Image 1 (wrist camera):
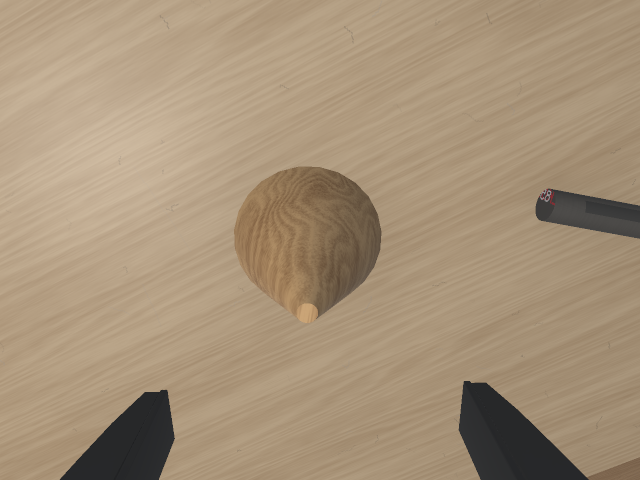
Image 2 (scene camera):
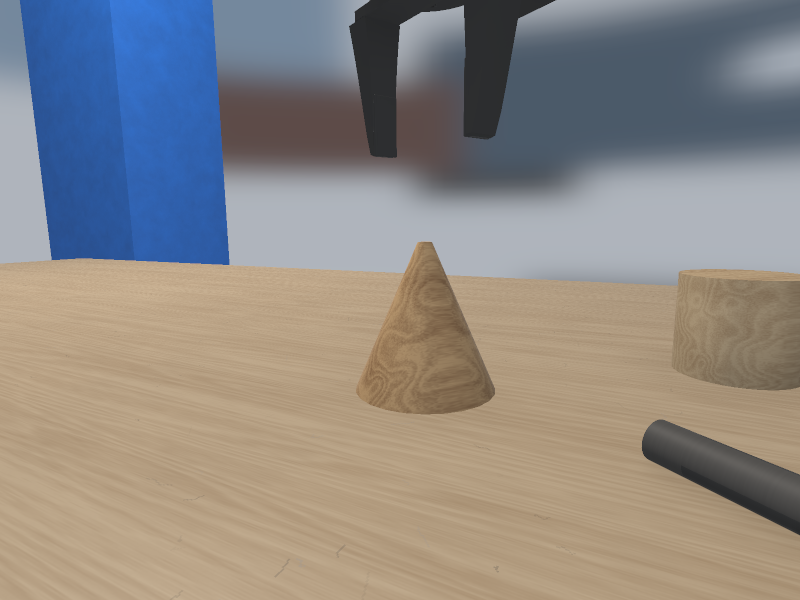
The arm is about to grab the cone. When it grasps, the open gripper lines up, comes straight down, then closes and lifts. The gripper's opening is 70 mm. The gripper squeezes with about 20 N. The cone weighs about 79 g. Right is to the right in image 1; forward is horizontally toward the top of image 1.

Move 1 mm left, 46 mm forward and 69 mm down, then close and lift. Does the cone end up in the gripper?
No

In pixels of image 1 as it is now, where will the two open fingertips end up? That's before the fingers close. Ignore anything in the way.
(212, 173) and (408, 169)

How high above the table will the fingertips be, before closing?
58 mm
